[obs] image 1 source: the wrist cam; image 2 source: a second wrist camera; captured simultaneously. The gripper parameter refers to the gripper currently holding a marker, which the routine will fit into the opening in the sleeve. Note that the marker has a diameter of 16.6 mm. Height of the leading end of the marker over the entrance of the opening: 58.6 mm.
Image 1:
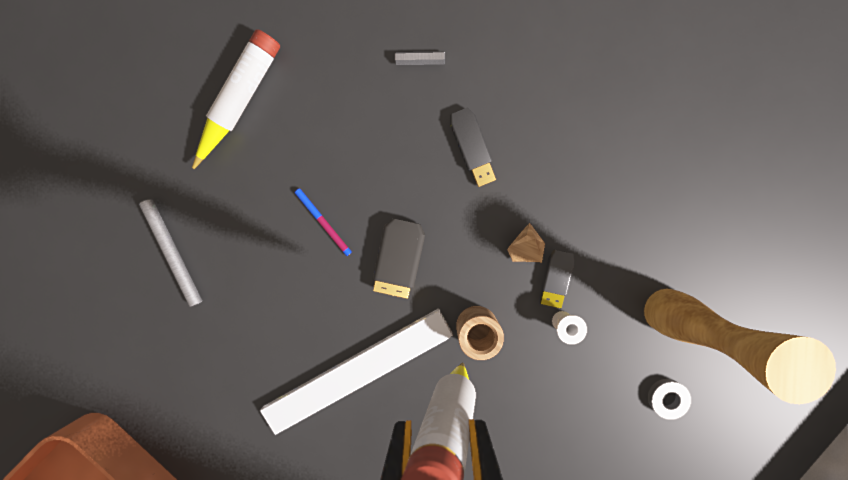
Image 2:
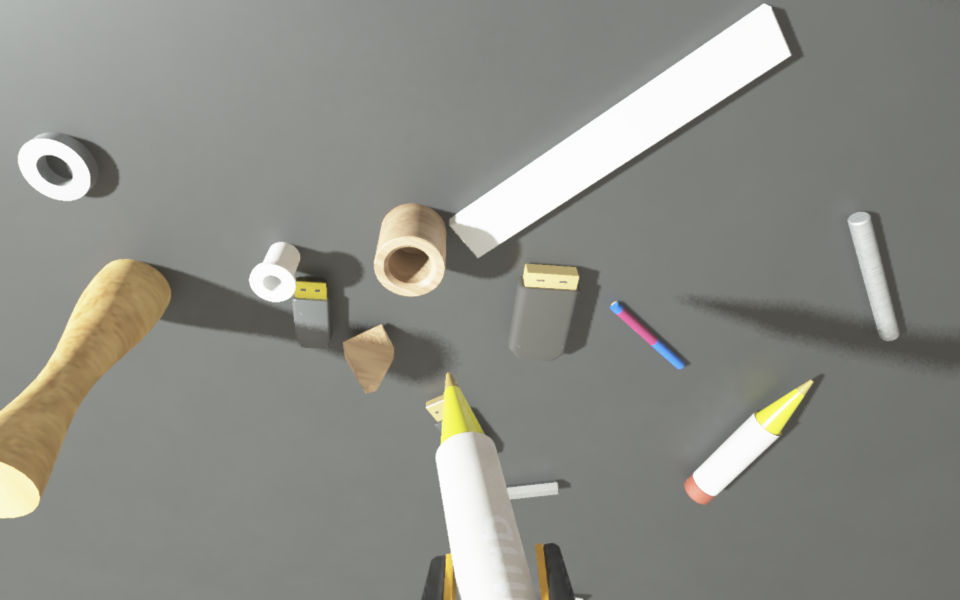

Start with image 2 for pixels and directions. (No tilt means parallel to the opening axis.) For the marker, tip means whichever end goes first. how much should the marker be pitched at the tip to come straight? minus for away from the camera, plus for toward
+2°

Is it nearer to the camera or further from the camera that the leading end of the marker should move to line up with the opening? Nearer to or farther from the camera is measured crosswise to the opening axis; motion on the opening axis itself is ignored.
nearer

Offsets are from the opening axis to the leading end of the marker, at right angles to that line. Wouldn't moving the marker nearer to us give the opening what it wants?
Yes
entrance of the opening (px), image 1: x=481, y=338
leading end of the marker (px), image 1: x=462, y=364
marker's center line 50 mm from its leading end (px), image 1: x=450, y=412
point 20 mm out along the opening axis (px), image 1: x=484, y=348
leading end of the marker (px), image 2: x=448, y=374
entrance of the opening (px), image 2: x=409, y=267
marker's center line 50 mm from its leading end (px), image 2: x=476, y=502
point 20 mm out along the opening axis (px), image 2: x=406, y=297
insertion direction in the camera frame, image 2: [-0.03, -0.58, 0.82]
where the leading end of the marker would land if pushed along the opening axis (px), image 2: x=450, y=274
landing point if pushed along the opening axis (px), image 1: x=456, y=330

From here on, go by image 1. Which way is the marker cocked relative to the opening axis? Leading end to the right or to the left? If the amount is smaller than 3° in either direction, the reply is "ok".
right
